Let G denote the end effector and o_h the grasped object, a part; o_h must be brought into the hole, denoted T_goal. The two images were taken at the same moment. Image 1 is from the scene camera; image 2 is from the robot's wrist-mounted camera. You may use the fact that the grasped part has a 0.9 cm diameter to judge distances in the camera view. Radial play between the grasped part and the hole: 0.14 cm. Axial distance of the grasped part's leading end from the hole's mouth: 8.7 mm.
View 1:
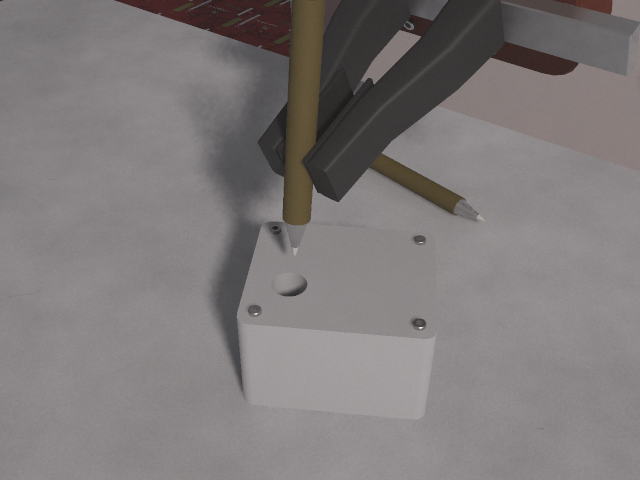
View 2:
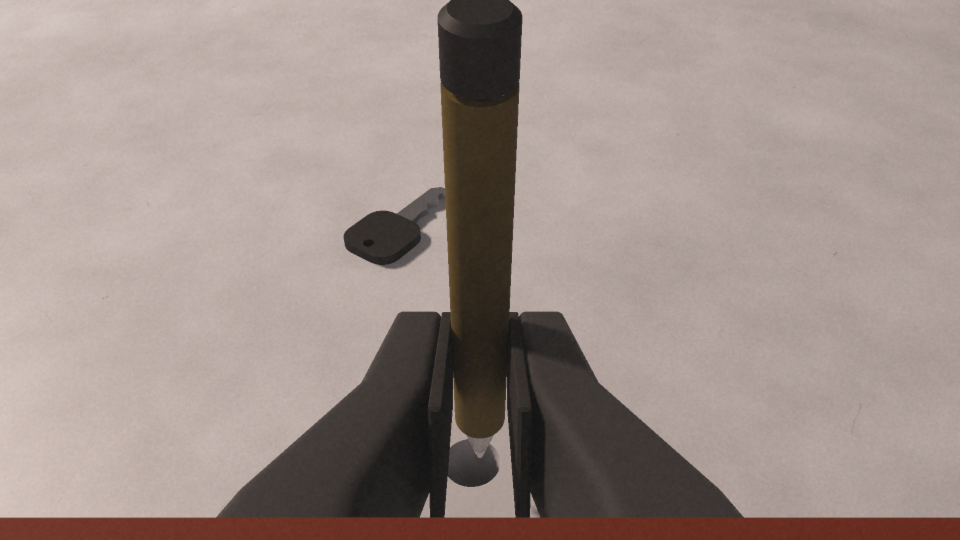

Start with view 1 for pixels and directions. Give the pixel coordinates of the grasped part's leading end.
[294, 254]
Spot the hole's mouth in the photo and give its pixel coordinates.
[289, 284]
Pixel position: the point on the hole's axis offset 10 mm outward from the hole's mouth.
[288, 261]
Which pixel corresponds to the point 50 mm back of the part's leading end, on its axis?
[302, 112]
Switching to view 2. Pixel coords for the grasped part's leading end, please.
[480, 456]
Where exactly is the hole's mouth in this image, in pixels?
[471, 462]
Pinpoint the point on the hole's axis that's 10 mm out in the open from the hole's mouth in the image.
[470, 432]
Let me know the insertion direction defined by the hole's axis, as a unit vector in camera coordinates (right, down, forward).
[0.02, 0.76, 0.65]
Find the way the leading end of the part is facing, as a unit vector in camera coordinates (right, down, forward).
[0.00, 0.68, 0.73]
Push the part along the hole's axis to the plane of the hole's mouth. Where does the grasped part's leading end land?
[480, 482]
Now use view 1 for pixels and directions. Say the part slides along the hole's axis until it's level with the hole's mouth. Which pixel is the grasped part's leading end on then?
[294, 274]
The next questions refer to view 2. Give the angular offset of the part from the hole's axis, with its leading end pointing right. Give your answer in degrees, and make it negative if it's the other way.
-0.7
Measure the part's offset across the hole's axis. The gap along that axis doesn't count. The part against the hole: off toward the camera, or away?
toward the camera
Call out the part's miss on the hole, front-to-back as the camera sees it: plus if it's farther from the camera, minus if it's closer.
-4.9 mm
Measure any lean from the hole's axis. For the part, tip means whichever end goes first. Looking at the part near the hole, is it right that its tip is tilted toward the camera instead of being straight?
No
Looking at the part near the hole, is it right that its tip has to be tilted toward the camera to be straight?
Yes
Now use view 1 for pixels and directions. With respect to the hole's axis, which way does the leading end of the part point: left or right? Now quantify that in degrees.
left, 3.4 deg
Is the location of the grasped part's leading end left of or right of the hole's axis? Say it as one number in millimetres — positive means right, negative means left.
1.9
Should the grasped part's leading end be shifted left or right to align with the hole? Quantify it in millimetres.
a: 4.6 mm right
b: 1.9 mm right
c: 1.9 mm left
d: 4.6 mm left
c
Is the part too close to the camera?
No.
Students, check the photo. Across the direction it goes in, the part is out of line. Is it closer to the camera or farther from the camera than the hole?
Farther
